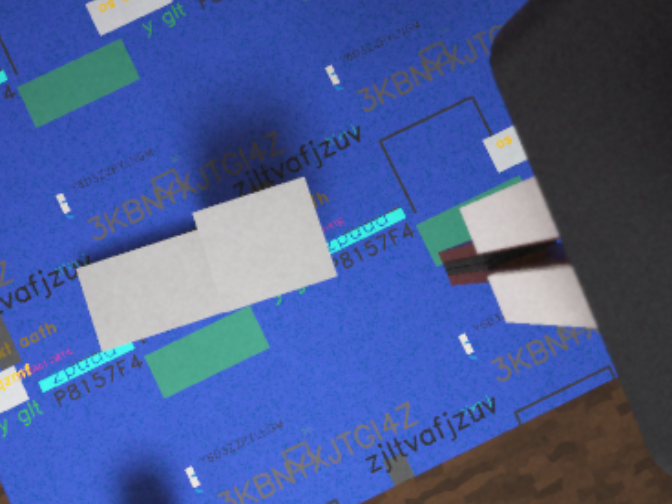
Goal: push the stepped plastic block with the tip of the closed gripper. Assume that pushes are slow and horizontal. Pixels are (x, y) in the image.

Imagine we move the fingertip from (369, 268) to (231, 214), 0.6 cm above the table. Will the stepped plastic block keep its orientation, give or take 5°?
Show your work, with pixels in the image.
In the image, it goes mostly left.
The center of mass is at (242, 257). Projected to the push's height, it's at (241, 261).
The push's line passes above the center of mass.
Pushing left, above the center of mass, turns it counterclockwise.
Answer: No.
